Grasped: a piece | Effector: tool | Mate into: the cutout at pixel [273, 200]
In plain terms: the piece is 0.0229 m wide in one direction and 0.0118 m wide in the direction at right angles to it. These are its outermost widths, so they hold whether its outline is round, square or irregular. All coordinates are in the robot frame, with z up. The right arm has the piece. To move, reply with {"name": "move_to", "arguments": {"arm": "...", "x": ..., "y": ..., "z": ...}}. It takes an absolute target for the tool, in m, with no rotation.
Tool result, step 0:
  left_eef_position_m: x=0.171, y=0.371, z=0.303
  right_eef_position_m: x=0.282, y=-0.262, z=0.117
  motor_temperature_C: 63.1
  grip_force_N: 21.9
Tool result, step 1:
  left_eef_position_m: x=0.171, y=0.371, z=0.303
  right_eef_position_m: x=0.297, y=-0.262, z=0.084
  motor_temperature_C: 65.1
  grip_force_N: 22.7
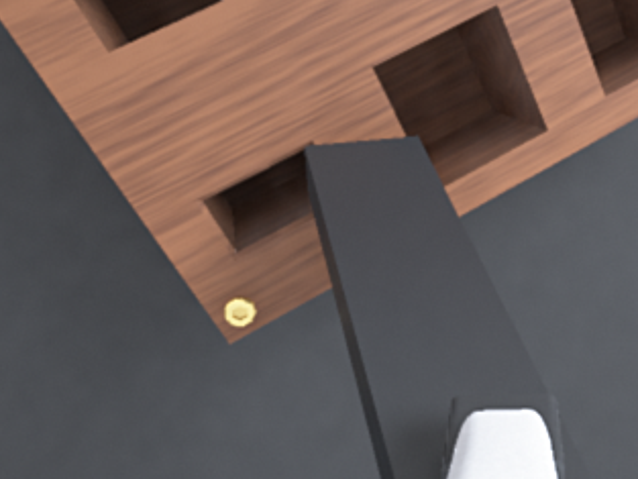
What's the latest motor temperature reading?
65.1 C
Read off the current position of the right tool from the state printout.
x=0.297, y=-0.262, z=0.084
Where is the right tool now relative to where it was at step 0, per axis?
x=0.015, y=0.000, z=-0.033
